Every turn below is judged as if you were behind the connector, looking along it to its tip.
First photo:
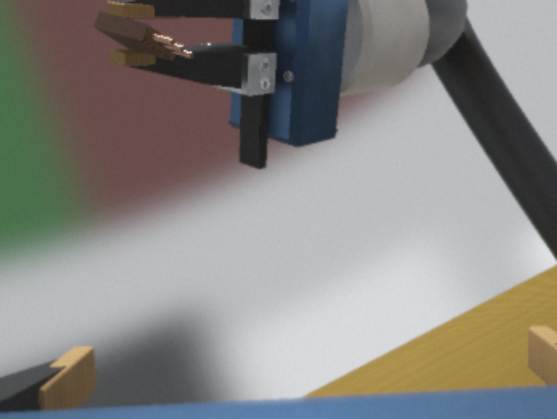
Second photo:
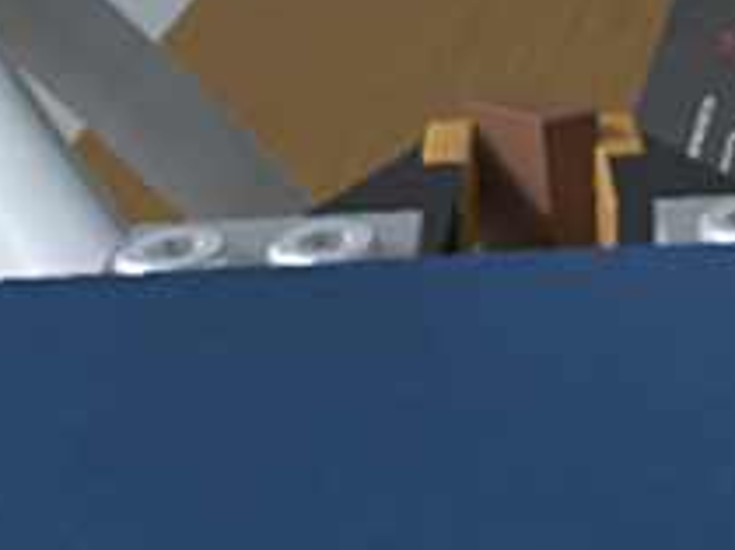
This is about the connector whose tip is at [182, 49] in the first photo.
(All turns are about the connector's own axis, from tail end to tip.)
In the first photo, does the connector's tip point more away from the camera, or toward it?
Toward
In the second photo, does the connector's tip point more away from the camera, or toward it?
Away
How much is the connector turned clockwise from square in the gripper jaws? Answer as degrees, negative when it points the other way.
-29
